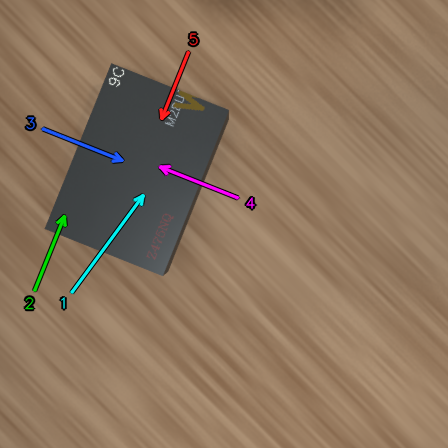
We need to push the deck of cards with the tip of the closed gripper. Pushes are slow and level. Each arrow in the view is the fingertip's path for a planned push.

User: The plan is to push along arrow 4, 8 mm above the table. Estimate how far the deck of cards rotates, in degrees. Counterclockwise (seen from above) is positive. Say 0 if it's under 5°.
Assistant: 19

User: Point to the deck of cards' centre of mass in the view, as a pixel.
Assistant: (140, 172)
